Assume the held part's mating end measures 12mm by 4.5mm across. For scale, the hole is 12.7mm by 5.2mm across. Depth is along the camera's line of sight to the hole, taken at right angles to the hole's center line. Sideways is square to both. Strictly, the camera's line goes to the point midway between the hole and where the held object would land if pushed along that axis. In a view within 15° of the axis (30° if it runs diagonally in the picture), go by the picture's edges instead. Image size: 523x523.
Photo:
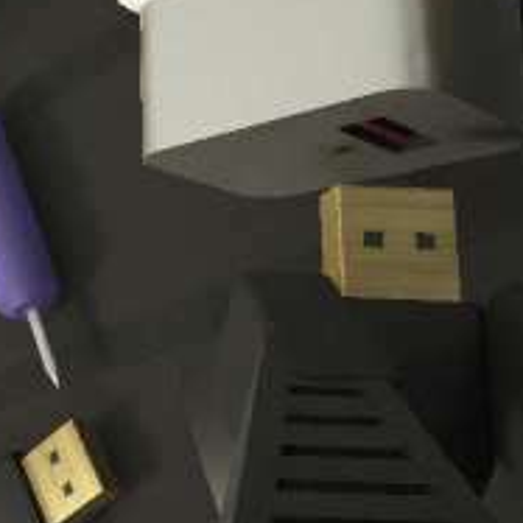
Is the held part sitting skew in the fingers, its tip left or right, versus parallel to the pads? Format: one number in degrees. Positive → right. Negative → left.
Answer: +0.3
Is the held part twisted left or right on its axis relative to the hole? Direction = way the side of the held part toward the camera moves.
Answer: Left
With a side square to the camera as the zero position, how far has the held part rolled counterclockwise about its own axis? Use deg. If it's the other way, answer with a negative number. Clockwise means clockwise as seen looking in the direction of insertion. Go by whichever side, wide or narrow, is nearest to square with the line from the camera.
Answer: -26.6
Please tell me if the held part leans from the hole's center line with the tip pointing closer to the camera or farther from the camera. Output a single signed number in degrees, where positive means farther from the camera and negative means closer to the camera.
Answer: +0.2
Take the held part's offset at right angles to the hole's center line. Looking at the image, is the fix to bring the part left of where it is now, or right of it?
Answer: The fix is to bring it right.
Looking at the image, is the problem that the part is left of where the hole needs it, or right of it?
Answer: It's left of it.
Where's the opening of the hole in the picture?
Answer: [390, 136]
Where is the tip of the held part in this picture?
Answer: [385, 191]
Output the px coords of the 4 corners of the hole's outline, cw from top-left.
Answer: [334, 128], [383, 116], [444, 143], [396, 154]
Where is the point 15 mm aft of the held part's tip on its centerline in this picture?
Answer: [394, 334]
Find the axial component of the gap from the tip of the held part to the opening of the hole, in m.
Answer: 0.0061 m
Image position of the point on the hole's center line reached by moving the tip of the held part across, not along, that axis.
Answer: [393, 192]
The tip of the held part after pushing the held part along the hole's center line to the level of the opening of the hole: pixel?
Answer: [381, 135]
